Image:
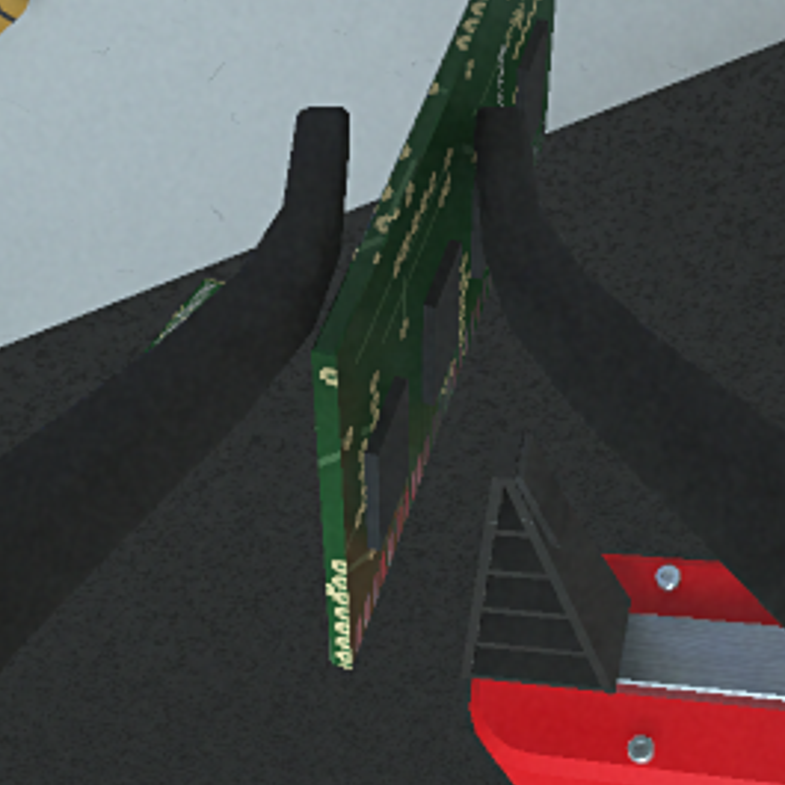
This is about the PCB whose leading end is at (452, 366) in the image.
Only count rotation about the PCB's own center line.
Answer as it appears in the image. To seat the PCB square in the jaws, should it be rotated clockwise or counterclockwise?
Counterclockwise
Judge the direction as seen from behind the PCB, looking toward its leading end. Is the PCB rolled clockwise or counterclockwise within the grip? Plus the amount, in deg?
Clockwise, 17°
